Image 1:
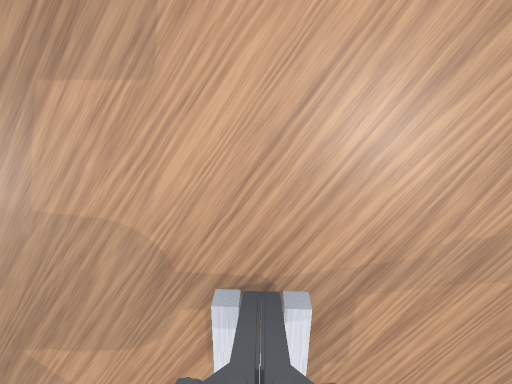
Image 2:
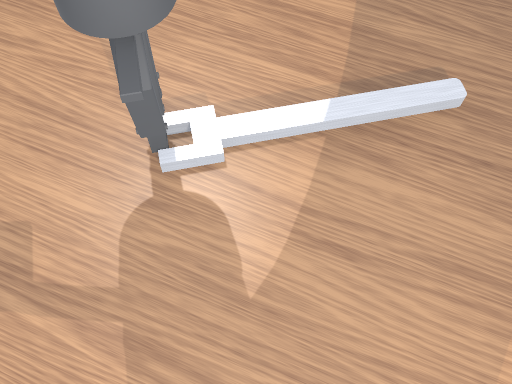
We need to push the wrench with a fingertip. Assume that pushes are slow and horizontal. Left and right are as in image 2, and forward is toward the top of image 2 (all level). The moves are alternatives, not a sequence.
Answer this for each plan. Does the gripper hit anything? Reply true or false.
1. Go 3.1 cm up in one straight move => false
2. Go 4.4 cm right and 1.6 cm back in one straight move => true
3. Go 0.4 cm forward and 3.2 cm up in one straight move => false
